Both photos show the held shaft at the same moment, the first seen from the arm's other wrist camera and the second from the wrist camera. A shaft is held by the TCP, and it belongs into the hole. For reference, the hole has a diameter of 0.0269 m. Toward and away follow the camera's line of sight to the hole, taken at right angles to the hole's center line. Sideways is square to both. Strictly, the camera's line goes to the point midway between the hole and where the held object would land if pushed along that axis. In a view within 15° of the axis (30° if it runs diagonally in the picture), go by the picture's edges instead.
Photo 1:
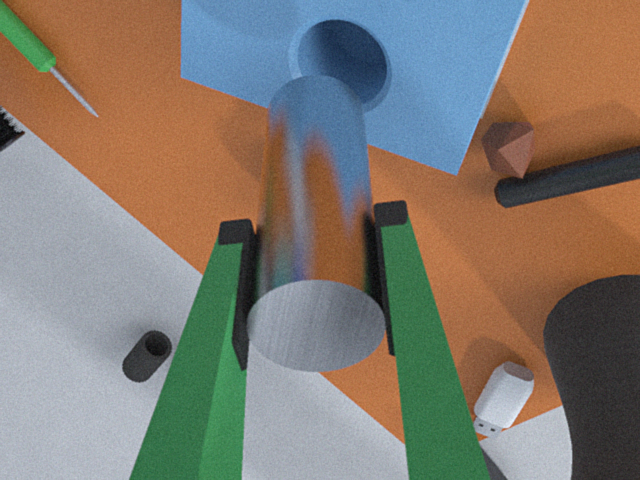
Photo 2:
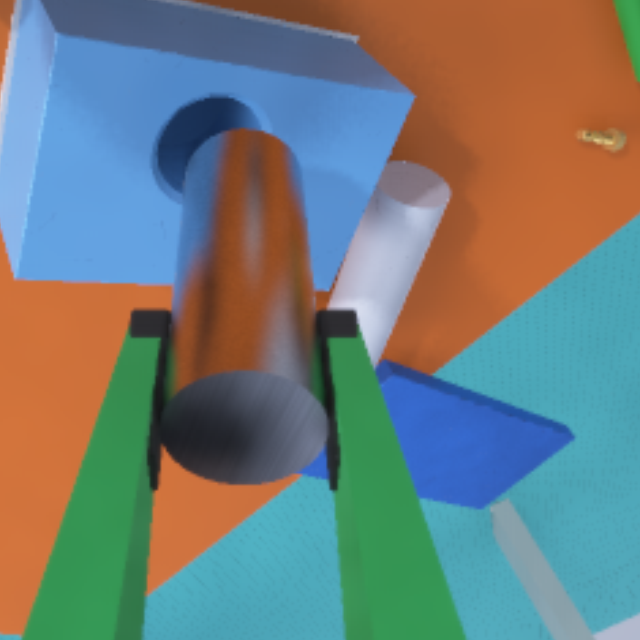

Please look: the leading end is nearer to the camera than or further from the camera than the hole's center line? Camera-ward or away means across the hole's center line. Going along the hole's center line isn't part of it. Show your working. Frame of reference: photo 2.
Photo 2: leading end at (243, 182), hole at (213, 153)
Photo 1: leading end at (315, 118), hole at (339, 68)
Let g be the gap along the axis, d the offset away from photo 2's camera, and s the offset to the right in photo 2
s ≈ 1.9 mm
In photo 2 it looks 8.9 mm out along the axis: 0.57 g + 0.82 d - 0.01 s = 8.9
In photo 1 it looks 14.2 mm out along the axis: 0.56 g - 0.32 d + 0.76 s = 14.2
Solving: g = 20.8 mm, d = -3.5 mm
Final answer: Nearer

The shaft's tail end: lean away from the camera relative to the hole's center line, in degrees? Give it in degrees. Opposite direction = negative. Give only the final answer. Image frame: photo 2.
-12

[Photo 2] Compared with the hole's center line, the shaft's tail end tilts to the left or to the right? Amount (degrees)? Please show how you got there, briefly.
Leading end at (243, 182)
50 mm back along its center line: (243, 332)
If it were straight, that would be at (342, 326)
The difference has a component of 84.0 px to the left
At about 5.7 px/mm, that's 84.0 / 5.7 = 14.7 mm
Its tail end leans asin(14.7 / 50) = 17° that way, so its leading end points to the right
Final answer: 17° left

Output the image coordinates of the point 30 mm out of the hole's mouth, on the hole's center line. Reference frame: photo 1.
(300, 124)

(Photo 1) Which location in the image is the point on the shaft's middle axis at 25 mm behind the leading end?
(315, 174)

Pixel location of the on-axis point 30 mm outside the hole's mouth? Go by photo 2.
(259, 221)

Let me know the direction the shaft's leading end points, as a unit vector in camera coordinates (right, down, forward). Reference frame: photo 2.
[0.00, -0.66, 0.75]

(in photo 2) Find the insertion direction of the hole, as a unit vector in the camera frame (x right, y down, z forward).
[-0.35, -0.64, 0.68]

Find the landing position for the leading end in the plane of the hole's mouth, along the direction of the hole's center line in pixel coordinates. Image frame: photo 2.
(213, 138)

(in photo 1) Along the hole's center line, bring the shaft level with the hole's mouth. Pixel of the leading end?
(340, 81)
